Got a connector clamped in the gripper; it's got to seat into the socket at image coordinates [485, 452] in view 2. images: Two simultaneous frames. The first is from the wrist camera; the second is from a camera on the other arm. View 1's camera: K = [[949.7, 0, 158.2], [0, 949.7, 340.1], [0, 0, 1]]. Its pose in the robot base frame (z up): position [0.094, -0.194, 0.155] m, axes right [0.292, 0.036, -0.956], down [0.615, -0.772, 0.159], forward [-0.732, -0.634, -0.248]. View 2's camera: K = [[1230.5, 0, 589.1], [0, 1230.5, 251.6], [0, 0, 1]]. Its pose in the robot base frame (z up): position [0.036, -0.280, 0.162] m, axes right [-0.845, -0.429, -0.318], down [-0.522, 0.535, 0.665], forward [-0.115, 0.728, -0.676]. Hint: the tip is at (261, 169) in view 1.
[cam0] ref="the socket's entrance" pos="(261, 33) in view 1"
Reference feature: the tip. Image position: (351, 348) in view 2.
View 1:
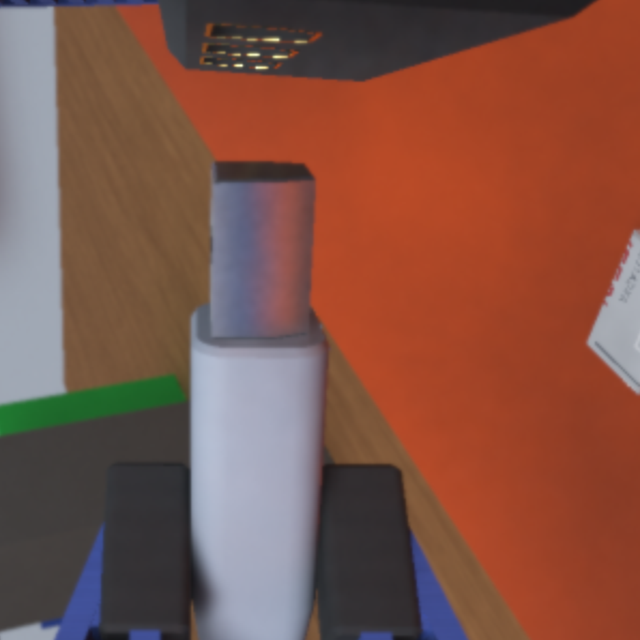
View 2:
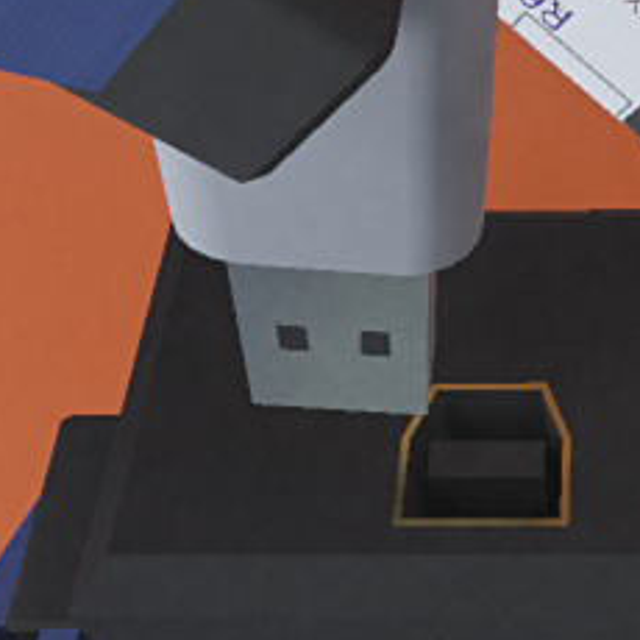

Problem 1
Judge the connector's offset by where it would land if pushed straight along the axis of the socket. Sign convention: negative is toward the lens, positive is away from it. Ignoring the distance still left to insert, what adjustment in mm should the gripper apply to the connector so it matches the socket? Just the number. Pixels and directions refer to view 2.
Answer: -2

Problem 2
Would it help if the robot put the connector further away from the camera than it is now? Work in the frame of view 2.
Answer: No

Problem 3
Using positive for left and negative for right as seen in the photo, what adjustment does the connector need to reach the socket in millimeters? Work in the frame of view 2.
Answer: -5 mm

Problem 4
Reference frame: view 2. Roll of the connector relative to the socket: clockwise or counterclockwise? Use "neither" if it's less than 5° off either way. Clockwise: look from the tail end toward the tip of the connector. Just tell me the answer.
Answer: neither

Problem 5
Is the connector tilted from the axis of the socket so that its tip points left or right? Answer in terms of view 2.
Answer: left
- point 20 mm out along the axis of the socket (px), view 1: (238, 288)
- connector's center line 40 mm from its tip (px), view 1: (249, 623)
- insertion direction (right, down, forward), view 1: [0.07, -0.97, -0.21]
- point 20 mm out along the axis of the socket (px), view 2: (437, 235)
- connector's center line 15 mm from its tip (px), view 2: (335, 126)
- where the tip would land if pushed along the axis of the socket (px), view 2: (385, 444)
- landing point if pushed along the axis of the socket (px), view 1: (275, 26)

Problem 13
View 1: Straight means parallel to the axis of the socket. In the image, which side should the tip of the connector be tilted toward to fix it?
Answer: Right

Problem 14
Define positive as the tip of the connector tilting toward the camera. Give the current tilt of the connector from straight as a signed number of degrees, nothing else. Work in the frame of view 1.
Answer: 8

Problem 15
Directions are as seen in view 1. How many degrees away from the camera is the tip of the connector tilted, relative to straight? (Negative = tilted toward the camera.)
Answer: -8°
